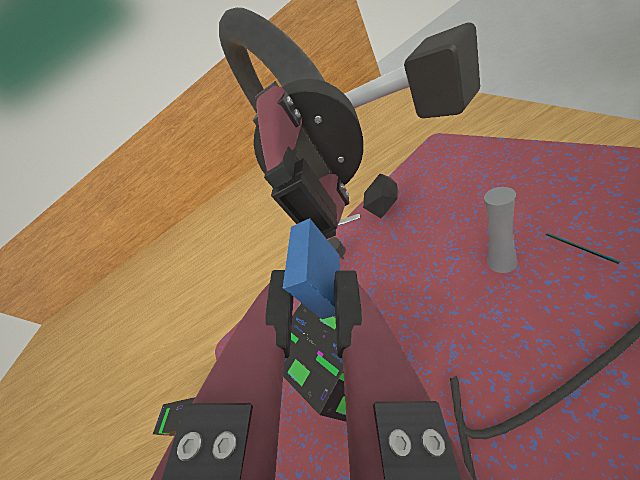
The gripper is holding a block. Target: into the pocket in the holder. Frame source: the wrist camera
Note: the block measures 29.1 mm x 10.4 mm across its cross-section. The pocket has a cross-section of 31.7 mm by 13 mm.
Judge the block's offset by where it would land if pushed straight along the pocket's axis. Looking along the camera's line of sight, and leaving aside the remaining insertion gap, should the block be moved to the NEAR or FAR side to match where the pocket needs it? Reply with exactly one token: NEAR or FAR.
NEAR

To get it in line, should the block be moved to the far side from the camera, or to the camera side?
To the camera side, 2 mm.

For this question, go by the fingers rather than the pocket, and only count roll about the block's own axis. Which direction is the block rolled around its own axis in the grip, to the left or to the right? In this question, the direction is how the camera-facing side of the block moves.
Left

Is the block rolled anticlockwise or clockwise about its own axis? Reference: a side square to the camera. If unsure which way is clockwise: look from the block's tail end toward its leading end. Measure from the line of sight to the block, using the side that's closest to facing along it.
Anticlockwise

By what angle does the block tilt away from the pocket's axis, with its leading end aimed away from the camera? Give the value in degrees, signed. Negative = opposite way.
0.0

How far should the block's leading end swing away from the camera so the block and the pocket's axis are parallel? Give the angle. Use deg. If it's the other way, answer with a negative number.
0.0

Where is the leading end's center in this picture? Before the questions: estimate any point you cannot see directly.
(316, 241)

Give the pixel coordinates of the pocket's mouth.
(306, 213)

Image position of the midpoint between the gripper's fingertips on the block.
(314, 278)

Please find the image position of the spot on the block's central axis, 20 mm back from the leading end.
(315, 274)

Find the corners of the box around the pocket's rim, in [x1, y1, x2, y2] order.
[278, 186, 330, 235]

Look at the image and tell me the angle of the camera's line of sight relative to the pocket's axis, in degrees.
39.7°

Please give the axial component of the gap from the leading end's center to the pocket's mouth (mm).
19 mm

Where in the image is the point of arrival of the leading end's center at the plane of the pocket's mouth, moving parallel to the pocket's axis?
(317, 216)
